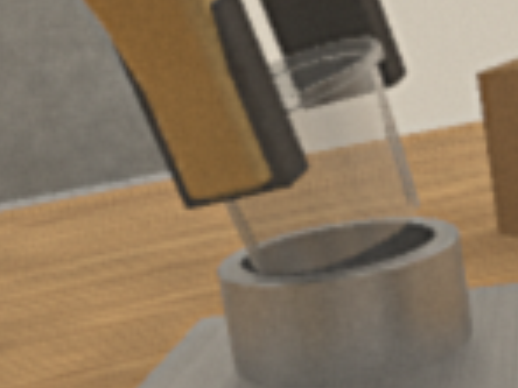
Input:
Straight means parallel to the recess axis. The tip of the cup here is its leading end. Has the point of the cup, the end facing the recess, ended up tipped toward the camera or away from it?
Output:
Away from it

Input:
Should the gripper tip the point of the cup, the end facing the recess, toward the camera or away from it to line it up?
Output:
Toward the camera

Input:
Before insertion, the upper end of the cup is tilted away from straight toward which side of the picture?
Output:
Left

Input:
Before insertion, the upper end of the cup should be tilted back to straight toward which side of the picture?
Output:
Right

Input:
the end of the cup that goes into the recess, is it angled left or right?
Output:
right
